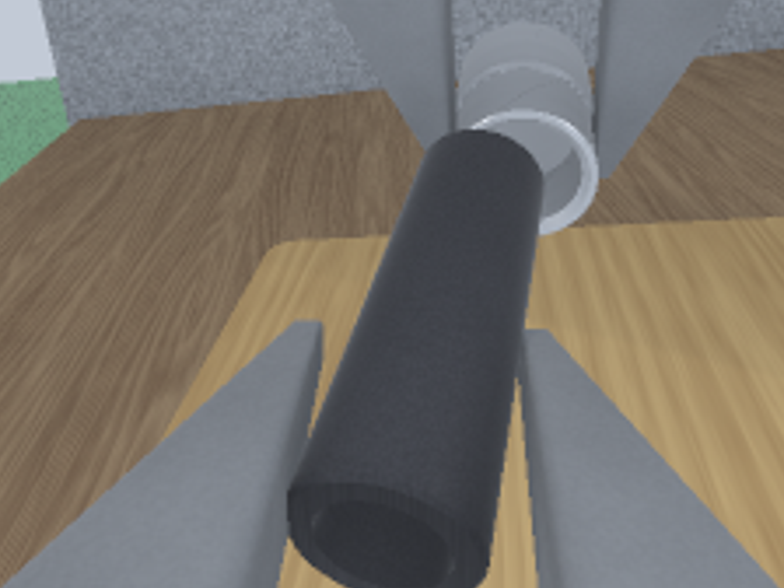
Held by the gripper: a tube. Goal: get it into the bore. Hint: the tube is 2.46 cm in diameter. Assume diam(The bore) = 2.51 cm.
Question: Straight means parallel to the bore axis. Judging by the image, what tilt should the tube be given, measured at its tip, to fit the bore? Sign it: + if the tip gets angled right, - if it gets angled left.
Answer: -6°

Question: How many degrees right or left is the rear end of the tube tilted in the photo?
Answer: 6° left.

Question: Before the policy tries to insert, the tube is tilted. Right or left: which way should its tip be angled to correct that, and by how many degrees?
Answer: Left, 6 degrees

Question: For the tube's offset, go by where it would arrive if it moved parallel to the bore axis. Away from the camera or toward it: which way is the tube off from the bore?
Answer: toward

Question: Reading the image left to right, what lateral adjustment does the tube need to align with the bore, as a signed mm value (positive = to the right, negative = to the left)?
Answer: +8.5 mm

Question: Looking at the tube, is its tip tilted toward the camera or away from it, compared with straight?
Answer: toward

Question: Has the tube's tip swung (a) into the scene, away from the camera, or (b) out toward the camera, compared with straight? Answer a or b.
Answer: b

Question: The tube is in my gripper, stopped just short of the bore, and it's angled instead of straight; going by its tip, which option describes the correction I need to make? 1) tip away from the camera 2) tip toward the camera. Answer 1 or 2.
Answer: 1
